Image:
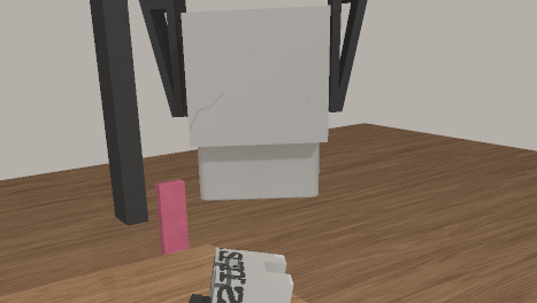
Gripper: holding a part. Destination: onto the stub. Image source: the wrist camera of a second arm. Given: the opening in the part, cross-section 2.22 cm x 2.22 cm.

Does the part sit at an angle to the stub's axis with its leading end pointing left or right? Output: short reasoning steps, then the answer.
Leading end at x=258, y=184
30 mm back along its center line: x=255, y=68
If it were straight, that would be at x=277, y=69
The difference has a component of 21.5 px left
At about 3.97 px/mm, that's 21.5 / 3.97 = 5.4 mm
Its rear end leans asin(5.4 / 30) = 10° that way, so its leading end points right
Answer: right
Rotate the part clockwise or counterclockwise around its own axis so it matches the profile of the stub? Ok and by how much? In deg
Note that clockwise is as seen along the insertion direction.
counterclockwise, 4°
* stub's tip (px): x=252, y=264
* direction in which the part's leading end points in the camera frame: [0.04, 0.94, 0.34]
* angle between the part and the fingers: 0°
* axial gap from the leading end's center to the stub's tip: 22.6 mm
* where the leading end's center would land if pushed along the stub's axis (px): x=246, y=261
